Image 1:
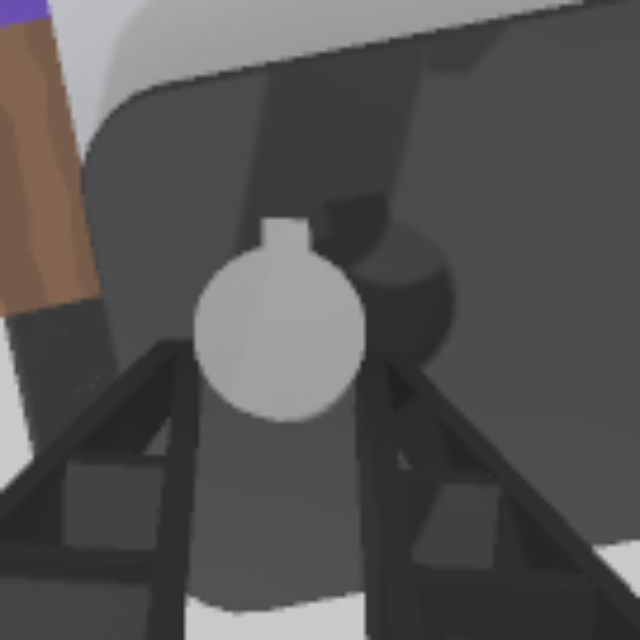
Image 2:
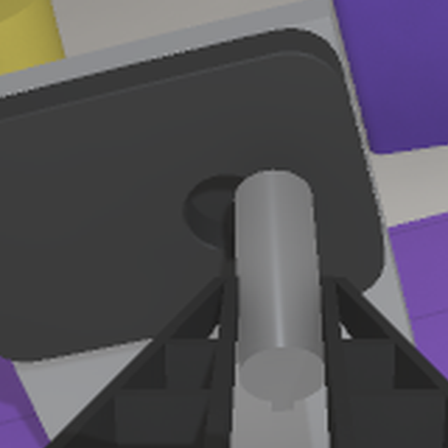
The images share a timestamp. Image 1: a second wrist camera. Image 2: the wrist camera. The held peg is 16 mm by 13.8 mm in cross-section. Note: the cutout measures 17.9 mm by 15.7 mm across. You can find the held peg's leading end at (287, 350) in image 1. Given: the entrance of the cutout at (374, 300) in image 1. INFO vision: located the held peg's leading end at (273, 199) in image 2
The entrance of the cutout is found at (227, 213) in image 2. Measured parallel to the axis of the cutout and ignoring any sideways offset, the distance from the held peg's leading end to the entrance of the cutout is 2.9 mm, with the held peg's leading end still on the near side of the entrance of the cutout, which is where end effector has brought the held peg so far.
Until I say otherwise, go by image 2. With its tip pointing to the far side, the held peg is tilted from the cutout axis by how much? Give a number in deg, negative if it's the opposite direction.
-11

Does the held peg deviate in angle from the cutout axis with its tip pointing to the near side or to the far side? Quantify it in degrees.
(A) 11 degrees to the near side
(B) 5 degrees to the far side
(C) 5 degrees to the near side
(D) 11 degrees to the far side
A

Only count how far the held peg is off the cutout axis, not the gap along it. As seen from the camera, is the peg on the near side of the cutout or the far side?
near

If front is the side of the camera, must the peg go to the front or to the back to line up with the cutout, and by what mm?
To the back, 5 mm.

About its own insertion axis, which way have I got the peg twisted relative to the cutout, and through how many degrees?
Clockwise, through 14 degrees.

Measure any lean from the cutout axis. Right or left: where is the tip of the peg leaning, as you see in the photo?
left

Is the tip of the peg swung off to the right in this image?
No.
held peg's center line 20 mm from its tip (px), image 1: (283, 342)
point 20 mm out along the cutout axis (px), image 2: (223, 277)
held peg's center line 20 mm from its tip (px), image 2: (277, 281)
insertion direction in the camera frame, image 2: [0.00, -0.56, 0.83]
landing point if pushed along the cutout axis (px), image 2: (273, 190)
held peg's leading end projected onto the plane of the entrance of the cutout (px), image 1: (286, 345)
